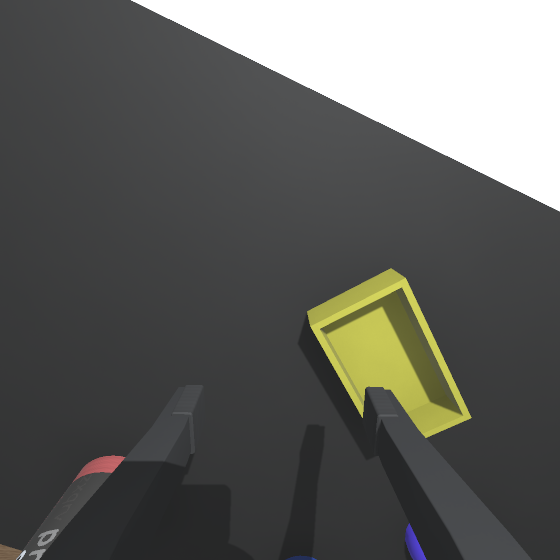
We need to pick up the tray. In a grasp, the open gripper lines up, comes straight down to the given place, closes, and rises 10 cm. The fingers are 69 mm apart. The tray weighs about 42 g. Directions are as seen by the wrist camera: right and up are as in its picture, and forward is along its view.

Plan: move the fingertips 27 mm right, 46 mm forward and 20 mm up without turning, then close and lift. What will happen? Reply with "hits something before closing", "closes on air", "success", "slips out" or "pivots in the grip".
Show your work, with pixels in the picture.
Open fingertips: [270, 339] and [389, 340]
Their height above the table: 28 mm
Way in: clear.
Between the pads: nothing. They close 3 mm short of it.
Answer: closes on air

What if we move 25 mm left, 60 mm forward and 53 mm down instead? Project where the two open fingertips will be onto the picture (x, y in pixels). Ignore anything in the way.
[186, 452] and [297, 453]

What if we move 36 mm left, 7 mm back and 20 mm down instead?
[113, 457] and [280, 458]
